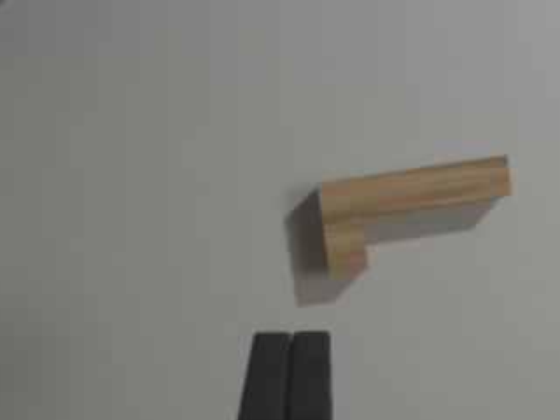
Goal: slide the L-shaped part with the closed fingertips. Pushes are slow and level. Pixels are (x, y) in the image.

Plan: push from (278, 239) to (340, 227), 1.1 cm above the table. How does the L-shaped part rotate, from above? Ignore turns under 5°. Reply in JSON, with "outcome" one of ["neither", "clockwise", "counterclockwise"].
{"outcome": "neither"}
